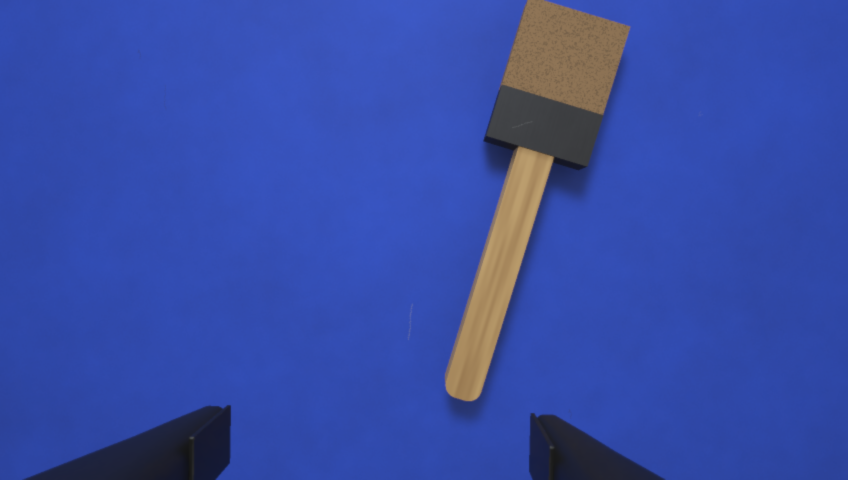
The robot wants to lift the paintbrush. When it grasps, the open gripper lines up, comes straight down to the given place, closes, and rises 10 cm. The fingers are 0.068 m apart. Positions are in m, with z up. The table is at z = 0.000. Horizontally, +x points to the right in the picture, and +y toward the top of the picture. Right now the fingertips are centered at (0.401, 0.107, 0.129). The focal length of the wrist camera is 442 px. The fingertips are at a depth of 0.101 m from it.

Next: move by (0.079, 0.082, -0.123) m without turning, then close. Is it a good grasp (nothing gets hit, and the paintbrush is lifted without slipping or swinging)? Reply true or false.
true

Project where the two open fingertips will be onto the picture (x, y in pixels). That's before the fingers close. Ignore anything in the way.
(496, 160) and (632, 163)

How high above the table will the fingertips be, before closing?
0.006 m
